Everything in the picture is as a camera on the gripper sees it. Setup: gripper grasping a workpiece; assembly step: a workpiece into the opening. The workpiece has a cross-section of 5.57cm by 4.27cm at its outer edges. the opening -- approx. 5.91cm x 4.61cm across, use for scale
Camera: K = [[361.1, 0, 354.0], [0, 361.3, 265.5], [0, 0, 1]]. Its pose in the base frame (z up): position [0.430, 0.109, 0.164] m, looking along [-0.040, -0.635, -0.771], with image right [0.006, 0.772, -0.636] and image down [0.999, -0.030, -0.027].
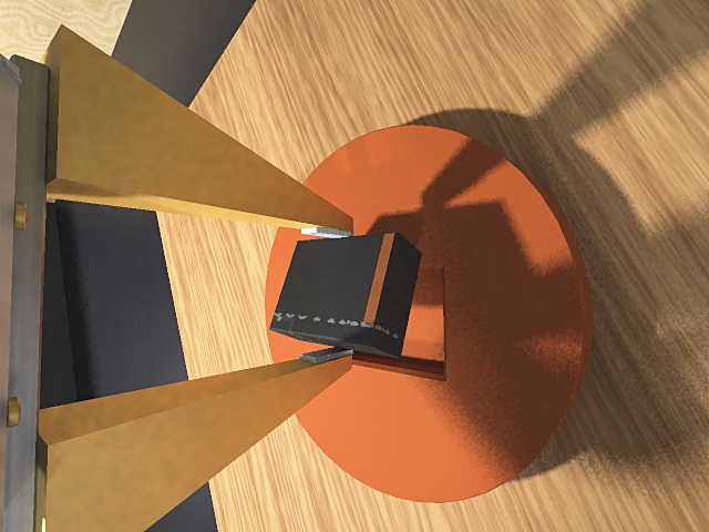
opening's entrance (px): [384, 317]
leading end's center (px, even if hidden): [357, 300]
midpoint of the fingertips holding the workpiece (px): [346, 292]
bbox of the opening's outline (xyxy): [338, 267, 442, 376]
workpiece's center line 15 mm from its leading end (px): [336, 288]
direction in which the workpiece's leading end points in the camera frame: [0.59, 0.39, 0.70]
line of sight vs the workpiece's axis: 42 degrees
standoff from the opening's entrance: 19.9 mm
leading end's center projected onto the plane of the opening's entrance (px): [383, 298]
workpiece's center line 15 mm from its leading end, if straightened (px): [334, 302]
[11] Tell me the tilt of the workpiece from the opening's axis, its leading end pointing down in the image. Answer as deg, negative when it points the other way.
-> 21
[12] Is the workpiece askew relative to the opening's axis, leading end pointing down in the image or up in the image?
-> down
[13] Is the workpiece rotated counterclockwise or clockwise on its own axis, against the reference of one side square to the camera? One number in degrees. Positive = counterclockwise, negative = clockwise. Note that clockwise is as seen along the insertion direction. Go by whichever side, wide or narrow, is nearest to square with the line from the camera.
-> 19
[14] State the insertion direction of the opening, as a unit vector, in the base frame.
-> [0.00, 0.00, -1.00]
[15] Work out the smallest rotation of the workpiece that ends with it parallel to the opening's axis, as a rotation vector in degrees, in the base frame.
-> [0, 21, 0]
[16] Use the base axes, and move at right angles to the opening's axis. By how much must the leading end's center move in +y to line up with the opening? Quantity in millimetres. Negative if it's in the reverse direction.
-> 0.3
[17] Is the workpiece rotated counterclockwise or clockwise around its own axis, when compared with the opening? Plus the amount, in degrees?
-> clockwise, 1 degree
